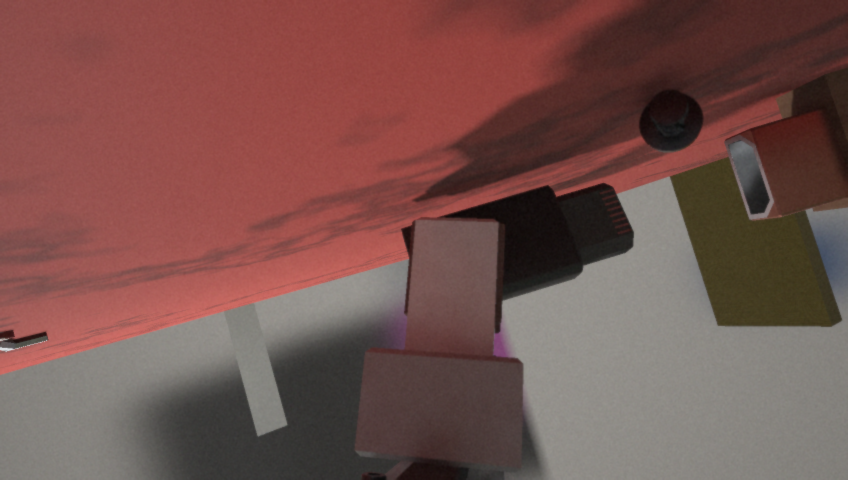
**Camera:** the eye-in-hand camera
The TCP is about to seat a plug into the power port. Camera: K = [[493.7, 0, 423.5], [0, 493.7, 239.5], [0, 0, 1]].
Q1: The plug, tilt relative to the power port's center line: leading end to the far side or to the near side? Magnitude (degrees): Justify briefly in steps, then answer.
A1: Leading end at [617, 215]
20 mm back along its center line: [544, 237]
If it were straight, that would be at [542, 237]
The difference has a component of 1.5 px to the near side
At about 0.7 px/mm, that's 1.5 / 0.7 = 2.1 mm
Its rear end leans asin(2.1 / 20) = 6° that way, so its leading end points to the far side
Answer: 6 degrees to the far side
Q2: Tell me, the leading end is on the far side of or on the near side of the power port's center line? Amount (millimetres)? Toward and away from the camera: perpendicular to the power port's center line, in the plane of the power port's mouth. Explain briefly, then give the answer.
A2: Leading end at [617, 215], power port at [750, 176]
Gap along the axis ≈ 31.8 mm
Pushed straight in, it lands at [740, 178]
Its miss has a component of 9.5 px to the far side
Scale that way ≈ 2.43 px/mm
Offset = 9.5 / 2.43 = 3.9 mm
Answer: 3.9 mm to the far side
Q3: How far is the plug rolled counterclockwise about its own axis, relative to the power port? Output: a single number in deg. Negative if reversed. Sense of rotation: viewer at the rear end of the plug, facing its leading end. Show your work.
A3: Across its leading end, its midline runs from [603, 183] to [632, 247]
Matched to the power port, that would run from [606, 180] to [628, 249]
So it's rolled about 15° counterclockwise
Answer: 15
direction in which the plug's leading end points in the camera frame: [0.96, -0.28, 0.06]
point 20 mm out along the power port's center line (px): [669, 200]
